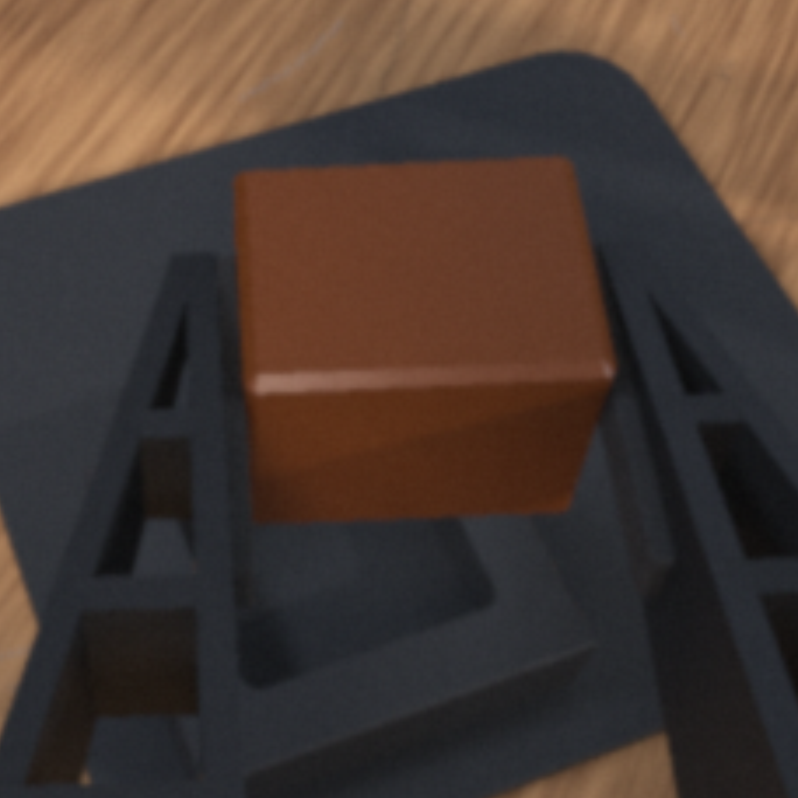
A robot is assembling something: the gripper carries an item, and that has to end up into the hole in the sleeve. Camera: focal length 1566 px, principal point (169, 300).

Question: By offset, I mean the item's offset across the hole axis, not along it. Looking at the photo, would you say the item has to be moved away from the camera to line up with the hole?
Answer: Yes
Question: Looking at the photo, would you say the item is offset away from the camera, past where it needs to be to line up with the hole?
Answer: No
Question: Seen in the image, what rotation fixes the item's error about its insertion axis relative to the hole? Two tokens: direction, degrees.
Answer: anticlockwise 19
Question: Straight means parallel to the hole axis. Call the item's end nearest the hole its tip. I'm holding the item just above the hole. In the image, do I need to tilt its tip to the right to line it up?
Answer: No
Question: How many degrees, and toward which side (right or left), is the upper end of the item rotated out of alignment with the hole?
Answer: 4° to the left
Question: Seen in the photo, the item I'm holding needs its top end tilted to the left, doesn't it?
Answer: No
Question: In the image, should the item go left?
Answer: Yes
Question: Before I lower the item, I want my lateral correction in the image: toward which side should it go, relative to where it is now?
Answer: The left.
